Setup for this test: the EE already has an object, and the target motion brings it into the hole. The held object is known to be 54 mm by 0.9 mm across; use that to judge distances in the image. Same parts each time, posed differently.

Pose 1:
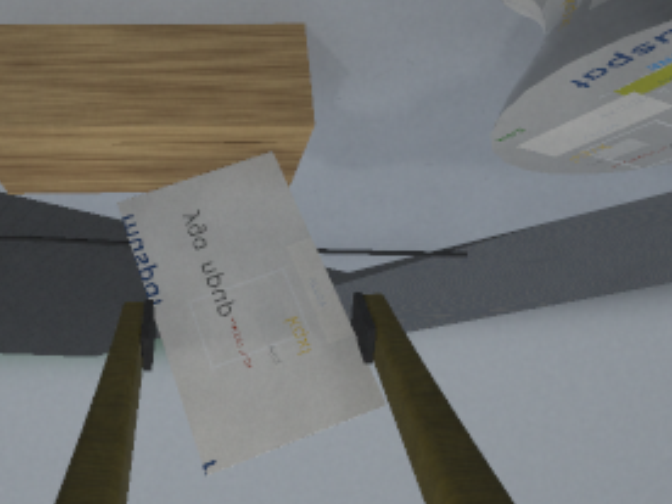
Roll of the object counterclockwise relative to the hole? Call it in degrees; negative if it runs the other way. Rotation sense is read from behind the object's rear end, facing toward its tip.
3
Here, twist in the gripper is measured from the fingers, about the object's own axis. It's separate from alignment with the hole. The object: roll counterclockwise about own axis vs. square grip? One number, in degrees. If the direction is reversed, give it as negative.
0
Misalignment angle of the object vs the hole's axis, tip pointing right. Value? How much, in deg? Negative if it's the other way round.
-18
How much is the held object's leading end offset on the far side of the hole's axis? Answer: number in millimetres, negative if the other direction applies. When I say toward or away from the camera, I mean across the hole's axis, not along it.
3
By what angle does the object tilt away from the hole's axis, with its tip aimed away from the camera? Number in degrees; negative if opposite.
3
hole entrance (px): (194, 143)
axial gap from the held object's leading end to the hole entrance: 11 mm

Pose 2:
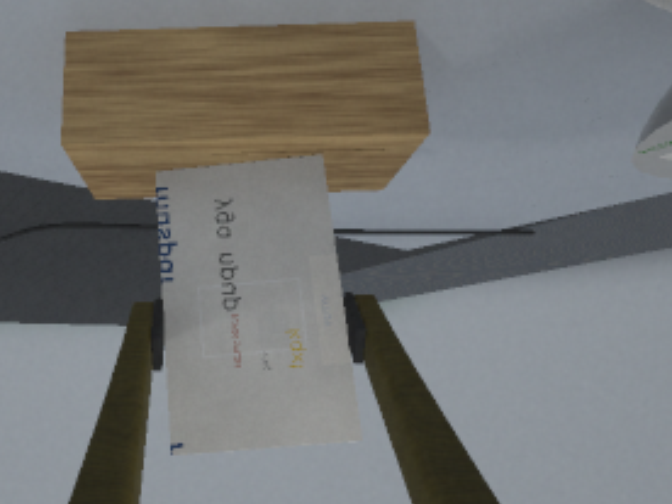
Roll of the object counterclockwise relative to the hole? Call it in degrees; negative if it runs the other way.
4
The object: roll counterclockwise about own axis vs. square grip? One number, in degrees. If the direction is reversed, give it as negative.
4
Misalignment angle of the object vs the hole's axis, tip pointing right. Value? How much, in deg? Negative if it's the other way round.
-3
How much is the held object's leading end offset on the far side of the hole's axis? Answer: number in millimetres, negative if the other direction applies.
3
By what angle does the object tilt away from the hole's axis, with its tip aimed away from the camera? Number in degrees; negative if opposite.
0
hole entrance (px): (298, 151)
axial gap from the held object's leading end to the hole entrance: 1 mm

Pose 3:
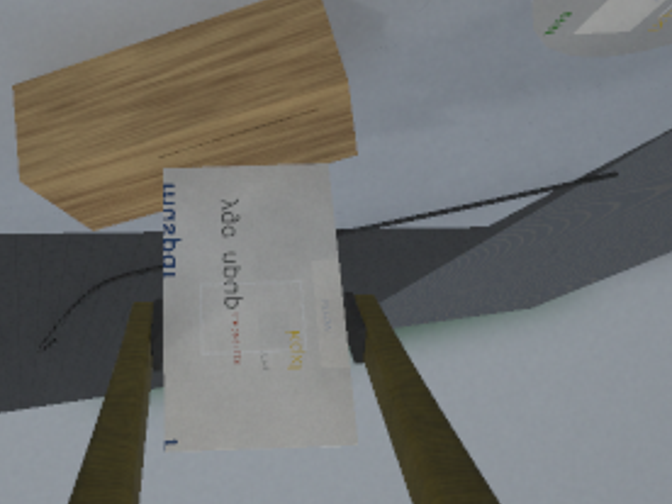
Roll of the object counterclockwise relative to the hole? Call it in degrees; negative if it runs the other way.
-15
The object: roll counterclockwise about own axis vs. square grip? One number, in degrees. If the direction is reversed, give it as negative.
0
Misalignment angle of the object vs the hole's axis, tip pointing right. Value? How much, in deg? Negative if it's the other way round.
9
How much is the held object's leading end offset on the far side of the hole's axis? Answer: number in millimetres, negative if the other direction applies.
4
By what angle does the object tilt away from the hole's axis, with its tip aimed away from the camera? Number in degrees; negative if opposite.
-2
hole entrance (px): (236, 133)
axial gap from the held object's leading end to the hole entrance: 10 mm

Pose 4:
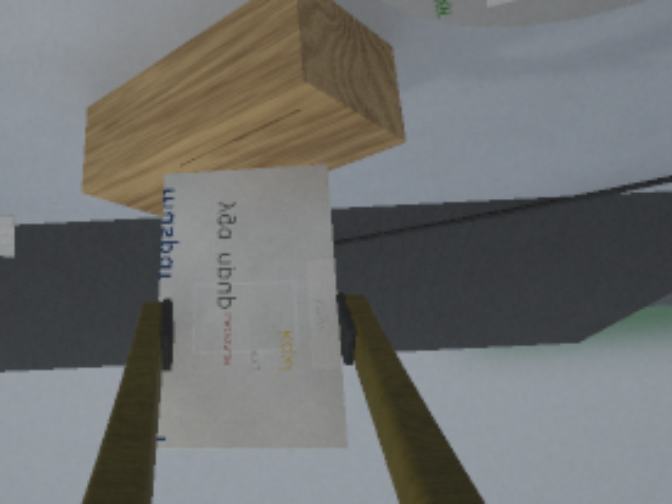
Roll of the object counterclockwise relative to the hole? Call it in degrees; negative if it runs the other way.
-37
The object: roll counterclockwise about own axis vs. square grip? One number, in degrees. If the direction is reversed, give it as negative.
8
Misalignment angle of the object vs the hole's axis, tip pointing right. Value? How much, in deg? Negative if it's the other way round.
1
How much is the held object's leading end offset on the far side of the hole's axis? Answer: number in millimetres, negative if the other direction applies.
4
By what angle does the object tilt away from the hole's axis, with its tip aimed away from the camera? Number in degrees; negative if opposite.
2
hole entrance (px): (234, 140)
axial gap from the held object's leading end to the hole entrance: 9 mm

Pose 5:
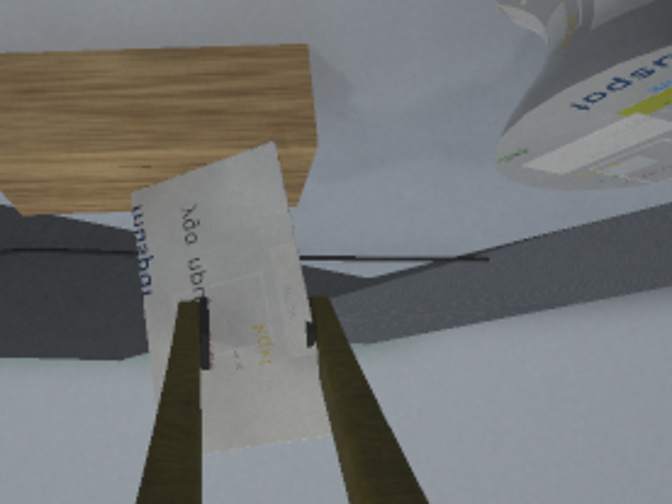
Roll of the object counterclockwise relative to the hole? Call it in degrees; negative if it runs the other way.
28
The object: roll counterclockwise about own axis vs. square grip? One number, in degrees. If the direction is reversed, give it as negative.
28
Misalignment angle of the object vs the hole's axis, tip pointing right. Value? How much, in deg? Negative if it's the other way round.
-7
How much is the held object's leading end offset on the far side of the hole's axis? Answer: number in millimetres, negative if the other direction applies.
-4
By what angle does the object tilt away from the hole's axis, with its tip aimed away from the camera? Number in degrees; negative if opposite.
0
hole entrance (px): (199, 165)
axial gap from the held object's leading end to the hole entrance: 3 mm

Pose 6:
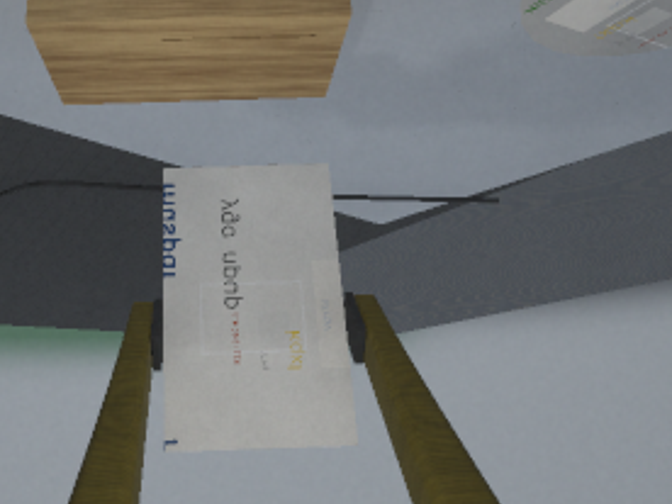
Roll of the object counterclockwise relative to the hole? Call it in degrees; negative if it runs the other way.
0
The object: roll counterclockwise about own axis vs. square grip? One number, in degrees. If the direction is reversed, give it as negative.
0
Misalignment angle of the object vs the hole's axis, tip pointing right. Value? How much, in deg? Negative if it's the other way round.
0
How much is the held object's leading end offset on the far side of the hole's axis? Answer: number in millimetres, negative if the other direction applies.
0
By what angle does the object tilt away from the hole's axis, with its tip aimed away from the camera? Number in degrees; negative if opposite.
0
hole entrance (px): (238, 37)
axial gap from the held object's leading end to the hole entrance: 50 mm

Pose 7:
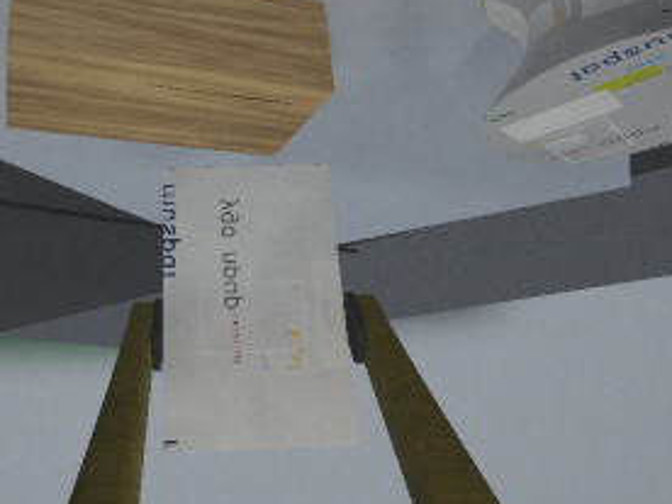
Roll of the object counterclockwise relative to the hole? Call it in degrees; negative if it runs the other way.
18
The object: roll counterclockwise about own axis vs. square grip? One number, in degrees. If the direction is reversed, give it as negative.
0
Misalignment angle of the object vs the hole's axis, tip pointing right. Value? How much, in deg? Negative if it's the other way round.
0
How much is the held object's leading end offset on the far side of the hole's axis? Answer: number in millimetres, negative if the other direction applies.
-4
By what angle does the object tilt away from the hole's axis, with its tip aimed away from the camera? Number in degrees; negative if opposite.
0
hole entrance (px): (221, 94)
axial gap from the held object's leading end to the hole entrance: 30 mm

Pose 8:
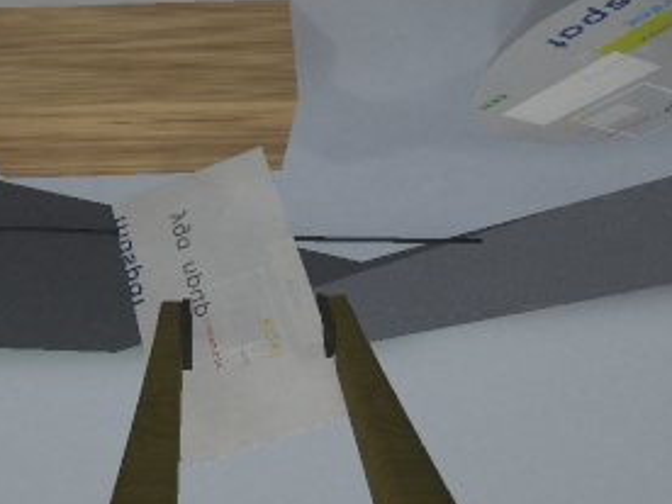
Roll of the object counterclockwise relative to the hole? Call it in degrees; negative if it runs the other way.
16
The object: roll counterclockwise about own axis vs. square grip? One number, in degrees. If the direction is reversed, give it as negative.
17
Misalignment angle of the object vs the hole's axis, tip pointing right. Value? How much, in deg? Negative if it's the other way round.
-13
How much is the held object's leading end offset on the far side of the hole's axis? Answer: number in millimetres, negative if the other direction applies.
7
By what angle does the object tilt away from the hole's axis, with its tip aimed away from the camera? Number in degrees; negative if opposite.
5
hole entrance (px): (179, 121)
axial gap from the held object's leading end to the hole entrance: 17 mm
